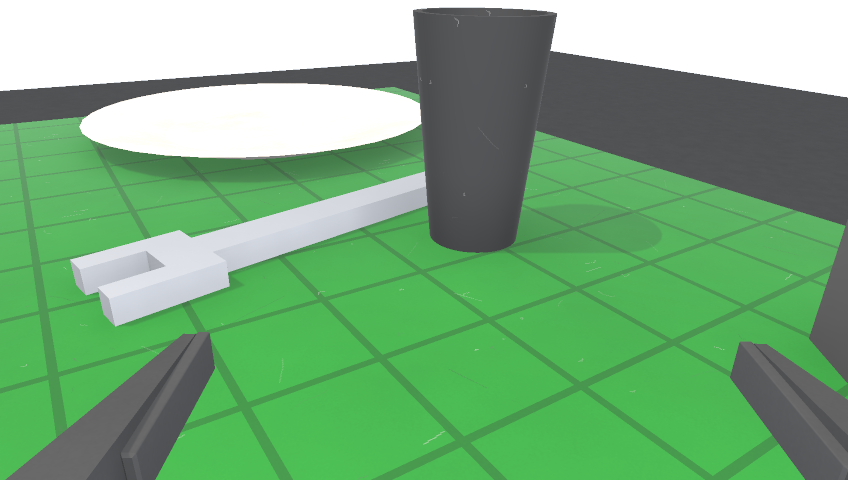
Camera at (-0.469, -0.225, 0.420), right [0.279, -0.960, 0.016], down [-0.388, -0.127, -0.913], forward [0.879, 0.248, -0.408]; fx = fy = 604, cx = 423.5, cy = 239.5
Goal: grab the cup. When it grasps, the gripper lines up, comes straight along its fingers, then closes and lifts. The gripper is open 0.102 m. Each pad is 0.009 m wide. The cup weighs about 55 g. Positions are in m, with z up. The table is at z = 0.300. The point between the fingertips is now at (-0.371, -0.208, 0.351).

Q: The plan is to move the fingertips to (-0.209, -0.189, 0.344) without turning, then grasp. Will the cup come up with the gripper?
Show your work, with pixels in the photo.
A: Open fingertips: (390, 156) and (619, 160)
Their height above the table: 0.044 m
Way in: clear.
The fingers overlap it by 0.010 m from their tips.
They meet a corner or a slope.
That's too steep for friction to hold.
Answer: No.

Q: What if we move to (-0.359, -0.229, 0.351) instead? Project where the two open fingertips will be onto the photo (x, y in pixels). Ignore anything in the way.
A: (337, 335) and (835, 344)
